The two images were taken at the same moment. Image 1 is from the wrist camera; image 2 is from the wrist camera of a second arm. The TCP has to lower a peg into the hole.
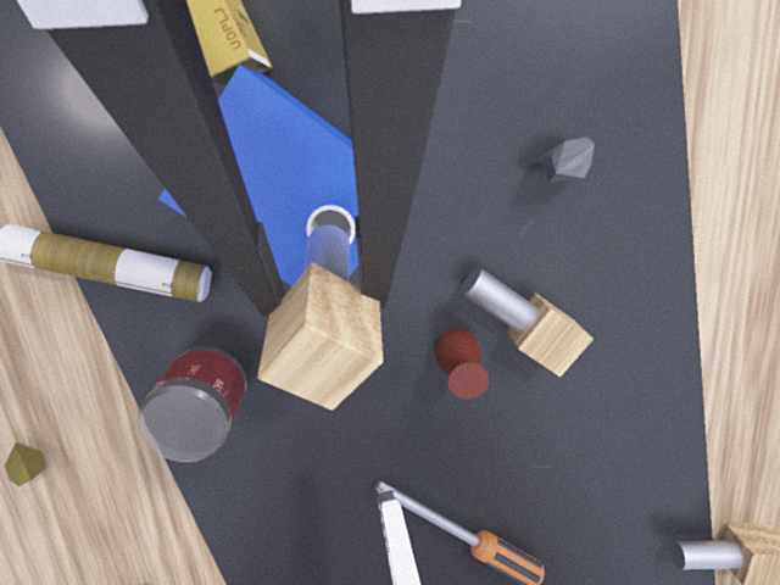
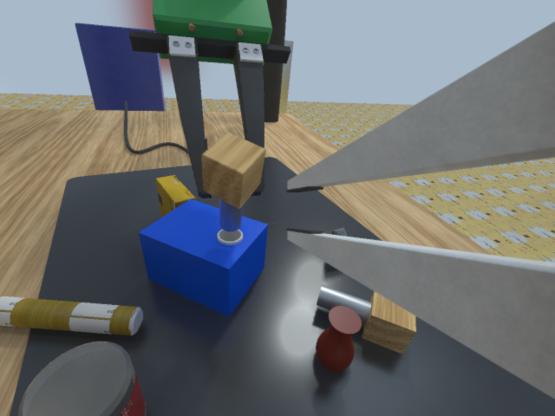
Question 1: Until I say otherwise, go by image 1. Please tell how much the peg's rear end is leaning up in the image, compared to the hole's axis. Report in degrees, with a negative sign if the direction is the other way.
-20
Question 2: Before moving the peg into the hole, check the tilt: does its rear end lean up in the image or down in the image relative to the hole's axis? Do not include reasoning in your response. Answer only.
Down
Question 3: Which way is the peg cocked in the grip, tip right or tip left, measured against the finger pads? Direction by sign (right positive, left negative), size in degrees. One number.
1
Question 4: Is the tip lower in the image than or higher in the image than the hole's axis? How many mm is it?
Lower, 2 mm
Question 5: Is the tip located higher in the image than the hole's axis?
No
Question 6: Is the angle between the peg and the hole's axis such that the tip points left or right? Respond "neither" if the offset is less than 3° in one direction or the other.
neither
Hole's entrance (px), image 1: [330, 230]
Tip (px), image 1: [328, 243]
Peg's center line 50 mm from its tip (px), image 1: [322, 332]
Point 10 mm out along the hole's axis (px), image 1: [329, 235]
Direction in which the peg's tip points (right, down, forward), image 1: [-0.06, -0.62, 0.78]
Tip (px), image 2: [230, 222]
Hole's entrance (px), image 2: [230, 234]
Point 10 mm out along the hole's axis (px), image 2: [230, 223]
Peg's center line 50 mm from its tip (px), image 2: [233, 172]
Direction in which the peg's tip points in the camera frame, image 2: [-0.15, 0.62, 0.77]
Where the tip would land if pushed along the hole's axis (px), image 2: [230, 236]
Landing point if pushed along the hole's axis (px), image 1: [330, 235]
